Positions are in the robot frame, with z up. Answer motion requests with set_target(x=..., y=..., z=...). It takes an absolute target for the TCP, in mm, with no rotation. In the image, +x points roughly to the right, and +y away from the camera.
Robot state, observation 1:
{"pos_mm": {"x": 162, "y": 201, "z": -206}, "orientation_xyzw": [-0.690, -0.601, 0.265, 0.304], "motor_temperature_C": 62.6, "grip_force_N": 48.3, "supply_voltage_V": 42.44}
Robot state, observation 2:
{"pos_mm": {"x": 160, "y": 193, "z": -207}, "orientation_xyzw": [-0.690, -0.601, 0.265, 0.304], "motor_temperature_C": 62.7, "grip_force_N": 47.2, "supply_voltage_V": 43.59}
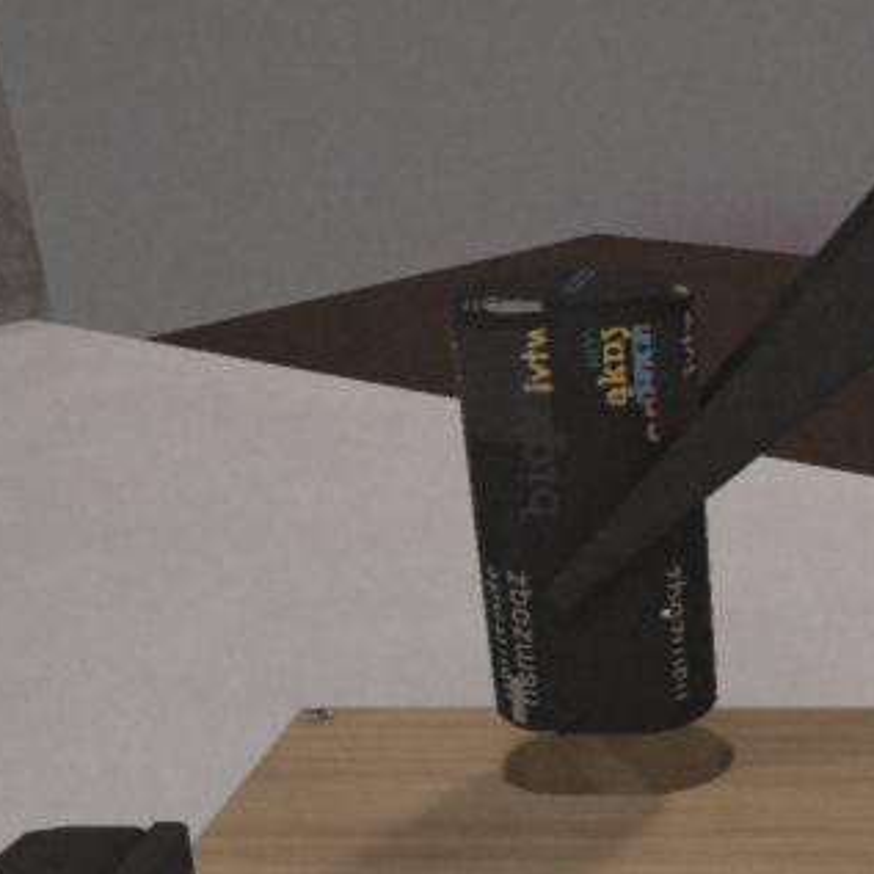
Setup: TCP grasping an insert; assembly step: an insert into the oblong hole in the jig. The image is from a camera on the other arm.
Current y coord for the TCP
193 mm
